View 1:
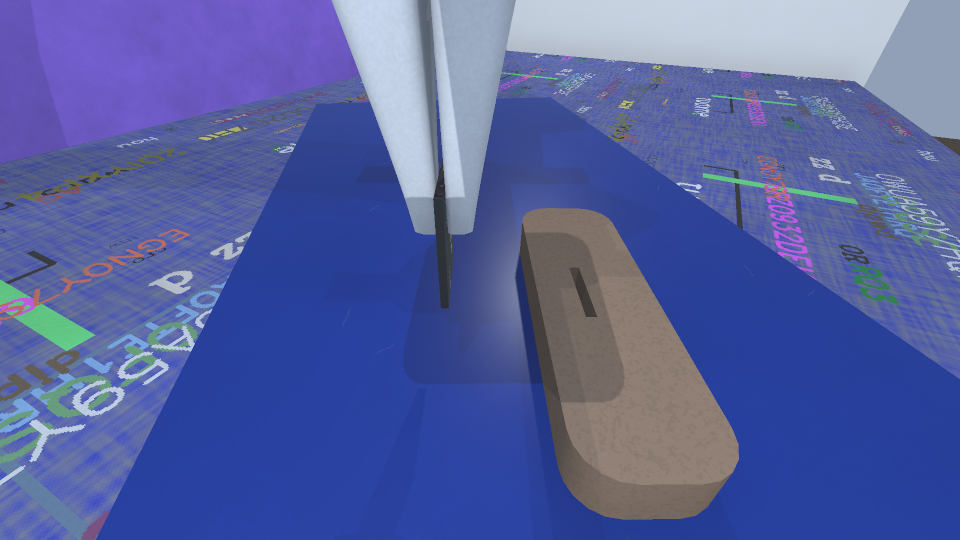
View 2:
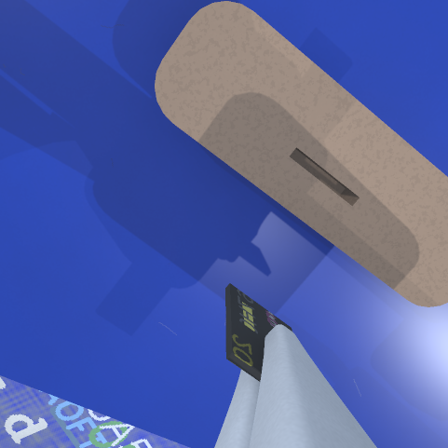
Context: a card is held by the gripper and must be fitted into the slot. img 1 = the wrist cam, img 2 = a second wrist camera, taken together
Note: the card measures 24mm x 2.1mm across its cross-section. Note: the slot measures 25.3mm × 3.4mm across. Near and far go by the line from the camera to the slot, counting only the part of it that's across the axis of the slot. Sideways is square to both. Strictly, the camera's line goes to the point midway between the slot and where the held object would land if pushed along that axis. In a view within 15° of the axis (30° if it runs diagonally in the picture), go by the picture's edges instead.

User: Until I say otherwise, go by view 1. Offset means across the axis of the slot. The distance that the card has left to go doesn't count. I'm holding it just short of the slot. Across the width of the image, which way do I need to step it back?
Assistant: To the right.
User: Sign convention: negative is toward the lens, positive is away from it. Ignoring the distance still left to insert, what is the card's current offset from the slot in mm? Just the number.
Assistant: -14
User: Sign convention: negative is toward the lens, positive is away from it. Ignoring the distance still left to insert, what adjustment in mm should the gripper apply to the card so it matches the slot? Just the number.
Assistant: 14
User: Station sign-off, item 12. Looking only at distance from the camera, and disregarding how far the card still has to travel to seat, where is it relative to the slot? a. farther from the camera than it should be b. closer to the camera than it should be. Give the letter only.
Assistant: b
